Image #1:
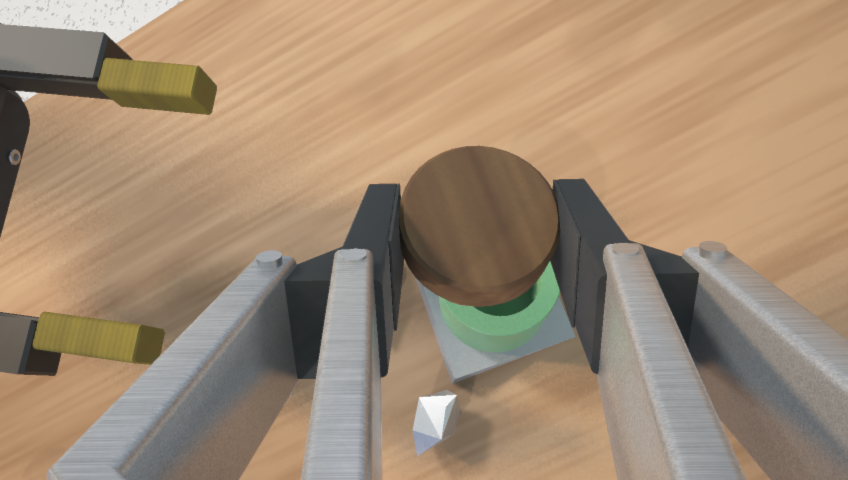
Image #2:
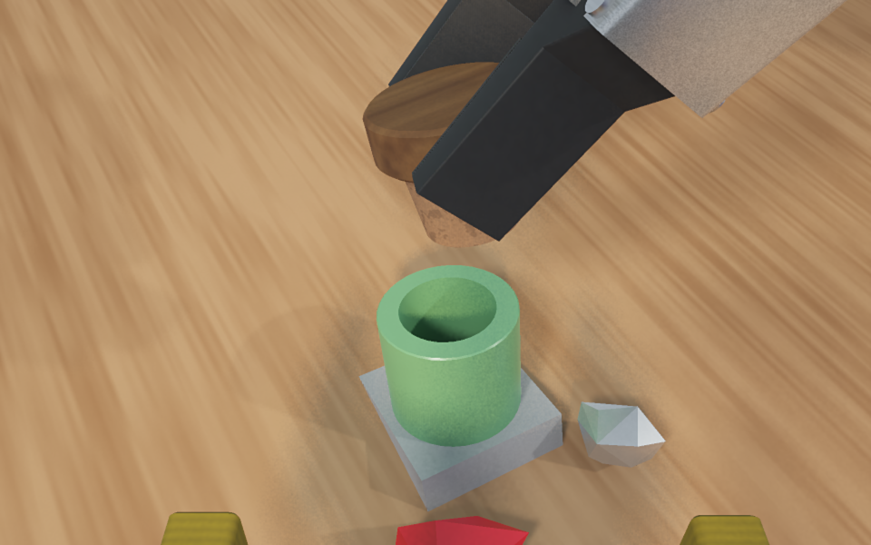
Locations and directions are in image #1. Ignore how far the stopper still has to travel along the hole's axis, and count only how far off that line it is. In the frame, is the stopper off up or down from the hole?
down
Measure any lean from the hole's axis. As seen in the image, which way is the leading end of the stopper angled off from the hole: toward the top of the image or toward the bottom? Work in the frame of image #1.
bottom
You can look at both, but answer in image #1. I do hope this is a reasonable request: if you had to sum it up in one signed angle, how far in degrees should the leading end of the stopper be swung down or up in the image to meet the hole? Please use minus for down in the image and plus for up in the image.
+6.4°
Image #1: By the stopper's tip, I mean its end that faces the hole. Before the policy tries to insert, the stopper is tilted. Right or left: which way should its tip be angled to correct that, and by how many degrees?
Right, 4.7 degrees
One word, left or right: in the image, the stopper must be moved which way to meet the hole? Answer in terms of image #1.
right
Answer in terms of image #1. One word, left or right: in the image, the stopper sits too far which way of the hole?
left
